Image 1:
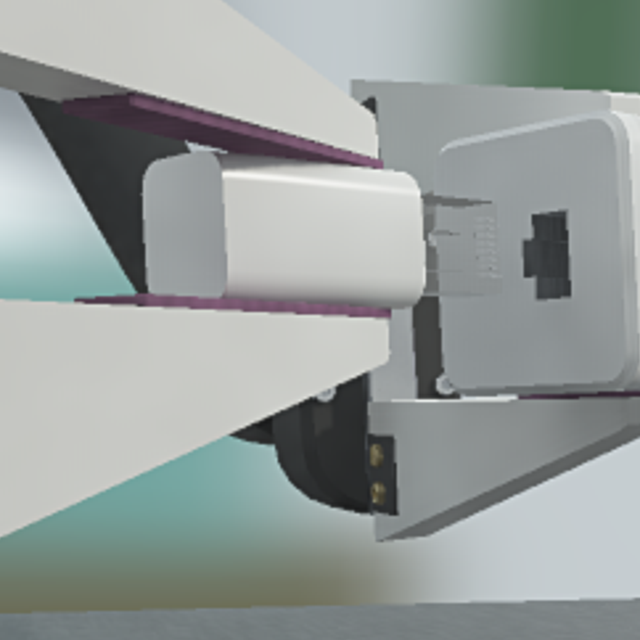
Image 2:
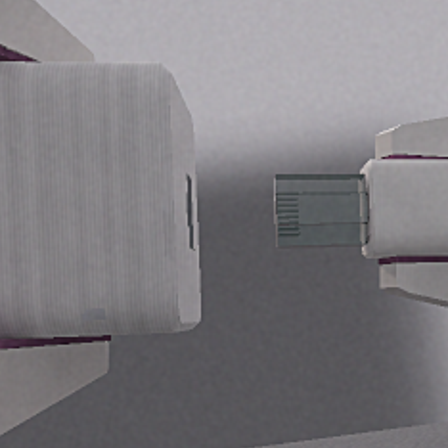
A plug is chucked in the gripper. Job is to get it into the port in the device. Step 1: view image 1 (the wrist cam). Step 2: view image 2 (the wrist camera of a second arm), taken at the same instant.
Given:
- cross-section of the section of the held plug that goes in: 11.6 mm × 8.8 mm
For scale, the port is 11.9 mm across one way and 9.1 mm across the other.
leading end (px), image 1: x=482, y=250
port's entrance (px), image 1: x=551, y=255
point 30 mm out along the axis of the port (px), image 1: x=362, y=244
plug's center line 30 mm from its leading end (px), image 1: x=269, y=236
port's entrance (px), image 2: x=190, y=212
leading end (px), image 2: x=275, y=212
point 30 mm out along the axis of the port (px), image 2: x=374, y=209
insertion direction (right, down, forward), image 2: [-0.99, 0.04, -0.16]
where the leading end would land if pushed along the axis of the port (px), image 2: x=191, y=214
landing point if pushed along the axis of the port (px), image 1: x=560, y=254

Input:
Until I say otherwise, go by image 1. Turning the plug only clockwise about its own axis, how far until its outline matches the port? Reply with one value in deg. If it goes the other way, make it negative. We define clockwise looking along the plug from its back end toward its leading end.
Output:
0.0

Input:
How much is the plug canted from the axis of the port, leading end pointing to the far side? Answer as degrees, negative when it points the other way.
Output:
1.7

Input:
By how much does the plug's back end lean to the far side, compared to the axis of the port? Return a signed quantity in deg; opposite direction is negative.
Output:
-1.7

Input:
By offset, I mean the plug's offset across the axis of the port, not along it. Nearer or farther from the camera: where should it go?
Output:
farther

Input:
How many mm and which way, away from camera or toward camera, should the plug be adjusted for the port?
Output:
1.8 mm away from the camera.

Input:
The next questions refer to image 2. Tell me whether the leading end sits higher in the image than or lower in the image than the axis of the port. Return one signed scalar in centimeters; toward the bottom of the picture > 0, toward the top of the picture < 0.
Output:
0.03

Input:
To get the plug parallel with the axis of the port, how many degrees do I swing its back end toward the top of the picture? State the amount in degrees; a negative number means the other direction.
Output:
0.1
